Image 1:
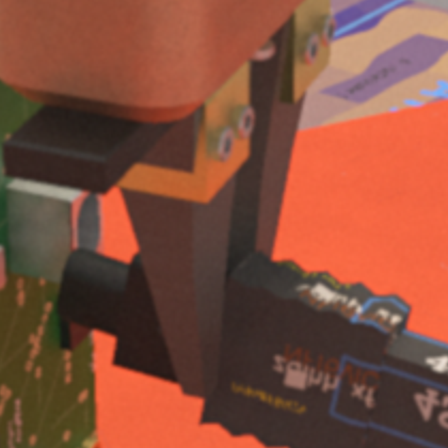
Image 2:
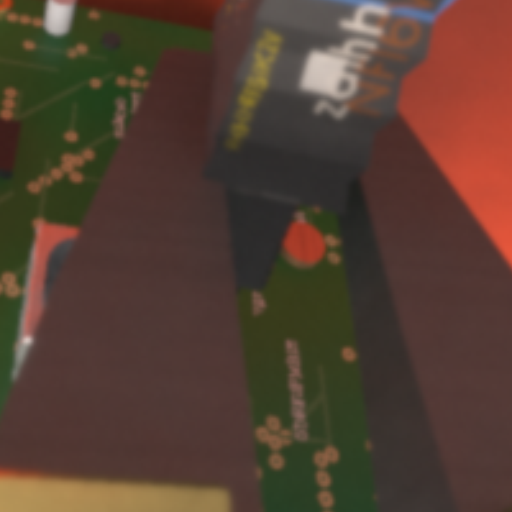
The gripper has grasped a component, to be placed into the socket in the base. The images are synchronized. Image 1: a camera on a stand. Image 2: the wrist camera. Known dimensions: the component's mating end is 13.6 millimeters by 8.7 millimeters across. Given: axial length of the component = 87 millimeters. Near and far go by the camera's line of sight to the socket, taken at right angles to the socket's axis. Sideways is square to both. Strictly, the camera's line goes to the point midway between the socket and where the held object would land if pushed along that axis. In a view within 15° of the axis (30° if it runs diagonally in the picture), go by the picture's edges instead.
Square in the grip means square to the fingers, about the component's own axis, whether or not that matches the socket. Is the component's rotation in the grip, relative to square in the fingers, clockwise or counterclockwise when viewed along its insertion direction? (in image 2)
Clockwise
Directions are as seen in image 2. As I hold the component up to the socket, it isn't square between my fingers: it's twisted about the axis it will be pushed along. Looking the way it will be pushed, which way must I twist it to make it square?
Counterclockwise
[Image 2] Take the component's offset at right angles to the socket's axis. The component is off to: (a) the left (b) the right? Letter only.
b
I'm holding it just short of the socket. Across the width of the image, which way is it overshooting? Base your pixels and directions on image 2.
To the right.
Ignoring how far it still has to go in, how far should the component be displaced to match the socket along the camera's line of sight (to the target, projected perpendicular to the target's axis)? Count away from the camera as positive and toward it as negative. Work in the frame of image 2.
-7.4 mm
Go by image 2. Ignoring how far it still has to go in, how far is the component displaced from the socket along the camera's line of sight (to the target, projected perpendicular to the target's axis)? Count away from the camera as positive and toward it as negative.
+7.4 mm
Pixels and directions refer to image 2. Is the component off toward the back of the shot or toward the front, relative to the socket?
Toward the back
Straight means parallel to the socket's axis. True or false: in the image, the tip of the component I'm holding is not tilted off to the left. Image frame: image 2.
True
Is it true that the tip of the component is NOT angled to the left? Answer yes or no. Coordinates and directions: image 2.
yes
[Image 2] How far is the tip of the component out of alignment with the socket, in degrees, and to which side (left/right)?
5 degrees, right
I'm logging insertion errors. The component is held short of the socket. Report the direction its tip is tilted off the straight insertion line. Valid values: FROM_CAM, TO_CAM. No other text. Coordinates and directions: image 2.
TO_CAM
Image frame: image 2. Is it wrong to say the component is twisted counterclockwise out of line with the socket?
Yes
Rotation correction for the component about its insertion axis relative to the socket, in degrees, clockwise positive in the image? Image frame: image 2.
-7
